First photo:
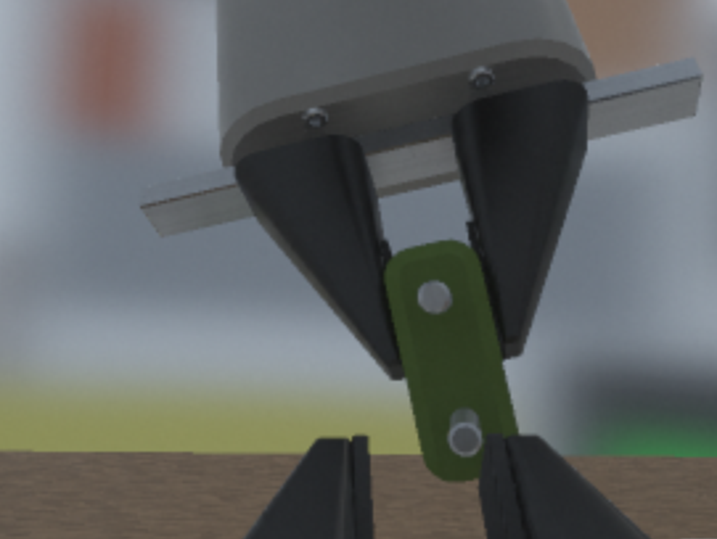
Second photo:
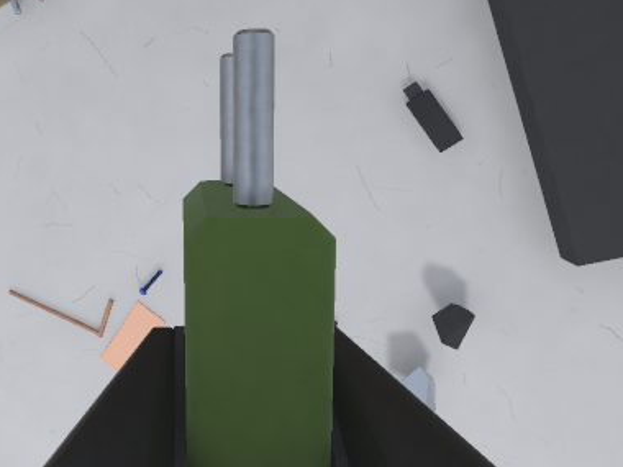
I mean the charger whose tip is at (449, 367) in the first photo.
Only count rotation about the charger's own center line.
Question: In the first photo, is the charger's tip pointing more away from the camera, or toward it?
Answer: Toward
